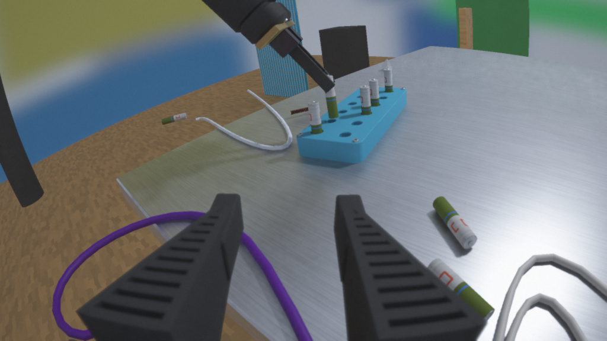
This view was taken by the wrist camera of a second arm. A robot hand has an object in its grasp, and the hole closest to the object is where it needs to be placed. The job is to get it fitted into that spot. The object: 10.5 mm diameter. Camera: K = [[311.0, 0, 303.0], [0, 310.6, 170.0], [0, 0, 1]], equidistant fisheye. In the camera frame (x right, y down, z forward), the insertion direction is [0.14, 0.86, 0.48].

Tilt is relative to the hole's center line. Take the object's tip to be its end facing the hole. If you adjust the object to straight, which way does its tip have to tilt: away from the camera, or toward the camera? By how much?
Away from the camera, 6 degrees
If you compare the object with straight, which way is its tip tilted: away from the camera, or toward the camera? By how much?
Toward the camera, 6 degrees
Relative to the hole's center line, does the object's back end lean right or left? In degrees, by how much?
left, 2 degrees
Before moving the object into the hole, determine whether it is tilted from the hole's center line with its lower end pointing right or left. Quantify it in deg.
right, 2 degrees
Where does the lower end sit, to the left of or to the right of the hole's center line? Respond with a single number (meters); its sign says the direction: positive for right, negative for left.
0.0041
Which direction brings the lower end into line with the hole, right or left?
left
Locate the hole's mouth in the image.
x=330, y=120
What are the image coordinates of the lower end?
x=333, y=117
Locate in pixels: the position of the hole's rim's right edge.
x=335, y=120
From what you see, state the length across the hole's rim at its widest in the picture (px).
11 px
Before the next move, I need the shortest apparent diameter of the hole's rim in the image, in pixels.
4 px
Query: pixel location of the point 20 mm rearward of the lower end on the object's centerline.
x=331, y=98
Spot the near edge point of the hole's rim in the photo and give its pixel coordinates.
x=330, y=122
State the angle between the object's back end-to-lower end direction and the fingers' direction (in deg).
34 degrees
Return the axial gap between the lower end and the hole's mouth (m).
0.0035 m
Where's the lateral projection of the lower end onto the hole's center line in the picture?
x=329, y=117
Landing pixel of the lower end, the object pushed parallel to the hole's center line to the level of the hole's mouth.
x=334, y=120
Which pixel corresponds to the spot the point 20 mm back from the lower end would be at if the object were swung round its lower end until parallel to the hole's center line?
x=331, y=99
